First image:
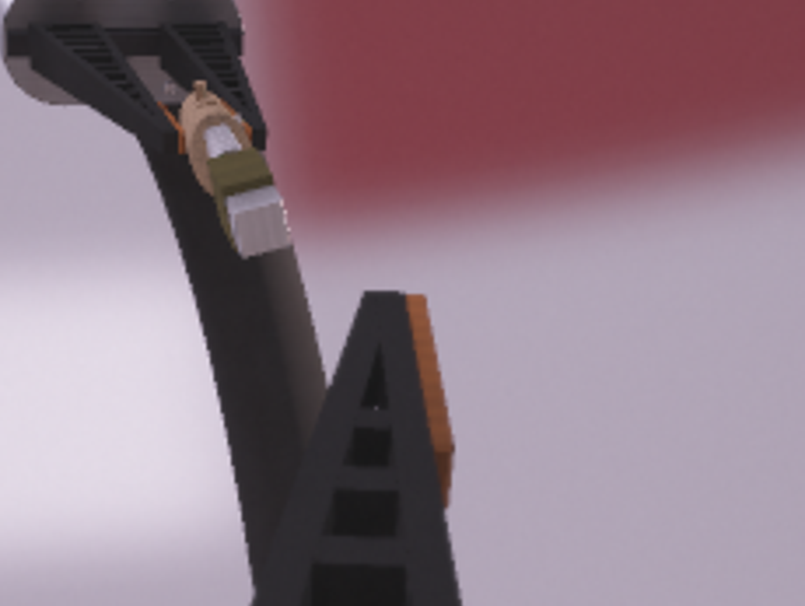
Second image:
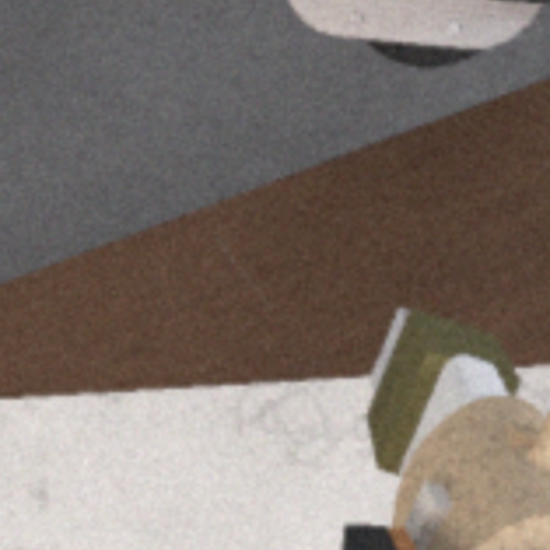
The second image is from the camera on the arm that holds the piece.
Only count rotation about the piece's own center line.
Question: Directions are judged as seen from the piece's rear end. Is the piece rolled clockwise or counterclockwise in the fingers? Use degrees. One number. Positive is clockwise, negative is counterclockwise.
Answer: 15
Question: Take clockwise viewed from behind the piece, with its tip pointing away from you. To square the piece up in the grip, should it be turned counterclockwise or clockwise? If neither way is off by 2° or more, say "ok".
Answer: Counterclockwise
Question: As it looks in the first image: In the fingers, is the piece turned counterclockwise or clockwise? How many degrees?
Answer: Counterclockwise, 15°
